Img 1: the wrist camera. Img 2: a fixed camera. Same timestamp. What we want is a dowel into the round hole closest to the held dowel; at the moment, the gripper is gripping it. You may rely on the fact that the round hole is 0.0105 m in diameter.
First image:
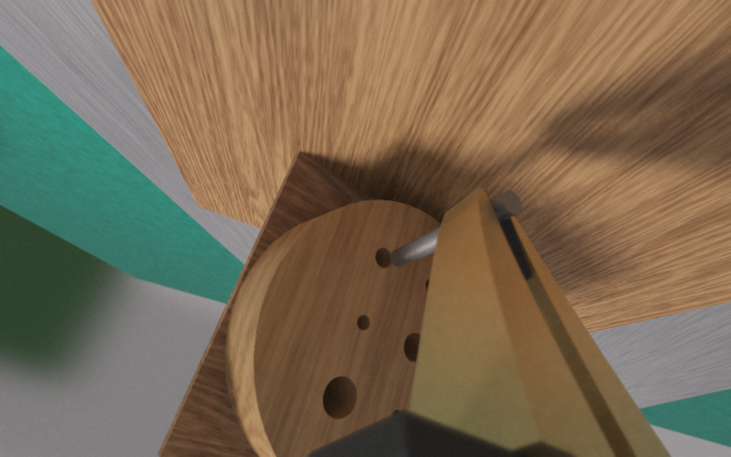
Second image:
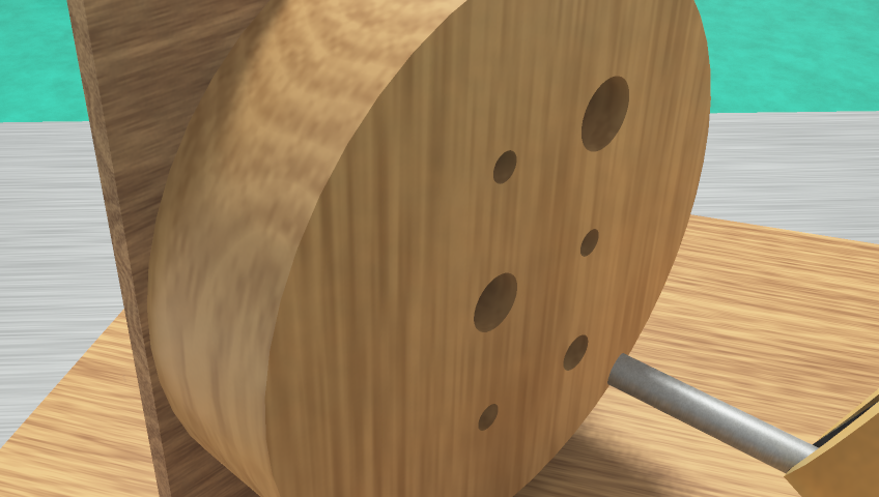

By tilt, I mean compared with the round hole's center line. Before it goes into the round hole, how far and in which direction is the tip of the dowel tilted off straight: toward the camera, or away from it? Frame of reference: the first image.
5° away from the camera
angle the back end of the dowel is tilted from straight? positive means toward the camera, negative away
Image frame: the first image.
+5°
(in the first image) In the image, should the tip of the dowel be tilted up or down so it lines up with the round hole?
up
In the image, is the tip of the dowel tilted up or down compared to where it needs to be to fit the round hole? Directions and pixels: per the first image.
down
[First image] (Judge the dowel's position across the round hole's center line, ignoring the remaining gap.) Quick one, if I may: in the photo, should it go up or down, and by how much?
Up, 1.6 mm
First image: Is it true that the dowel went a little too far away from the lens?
No
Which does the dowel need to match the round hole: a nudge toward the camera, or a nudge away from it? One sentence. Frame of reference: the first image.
It needs a nudge away from the camera.
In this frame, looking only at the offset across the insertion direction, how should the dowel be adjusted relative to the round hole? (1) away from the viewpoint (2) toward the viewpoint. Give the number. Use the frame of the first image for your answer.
1
